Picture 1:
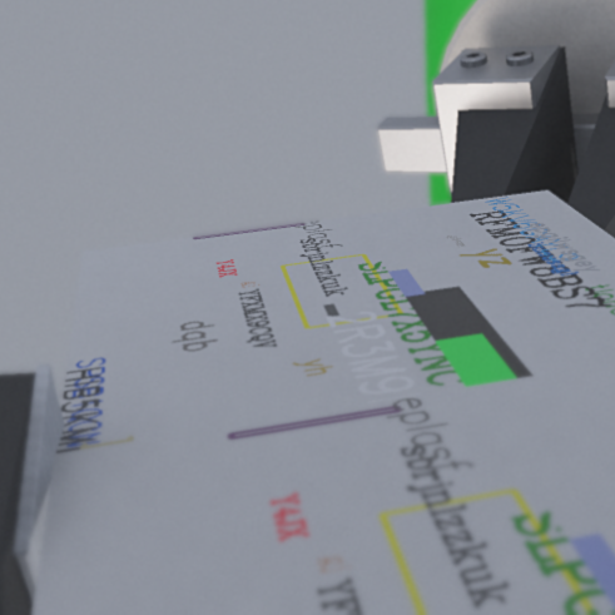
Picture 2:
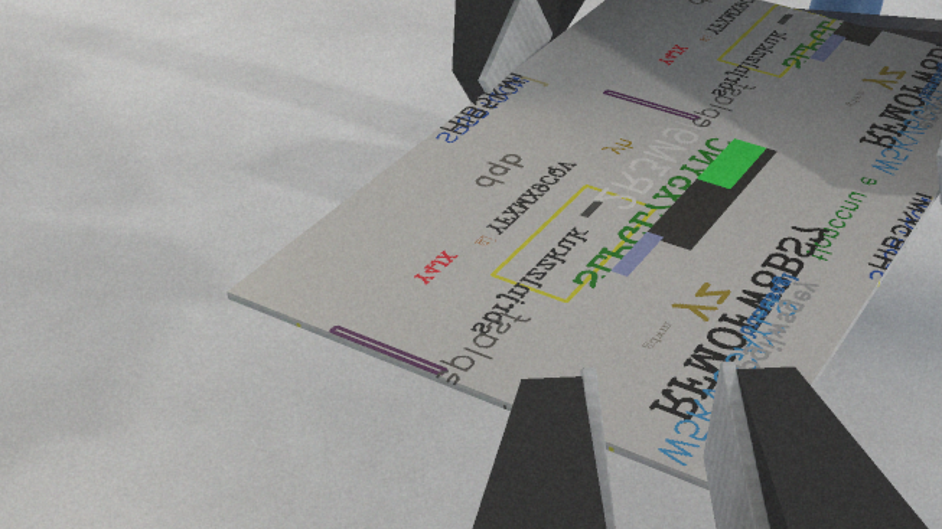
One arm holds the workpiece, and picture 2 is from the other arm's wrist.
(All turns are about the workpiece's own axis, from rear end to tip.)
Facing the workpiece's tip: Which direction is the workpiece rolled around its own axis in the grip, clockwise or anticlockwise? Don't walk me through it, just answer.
clockwise

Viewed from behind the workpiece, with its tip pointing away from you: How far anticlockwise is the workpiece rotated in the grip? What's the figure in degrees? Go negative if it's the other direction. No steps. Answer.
5

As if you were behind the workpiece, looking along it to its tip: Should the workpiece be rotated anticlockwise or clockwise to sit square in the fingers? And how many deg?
clockwise, 5 degrees
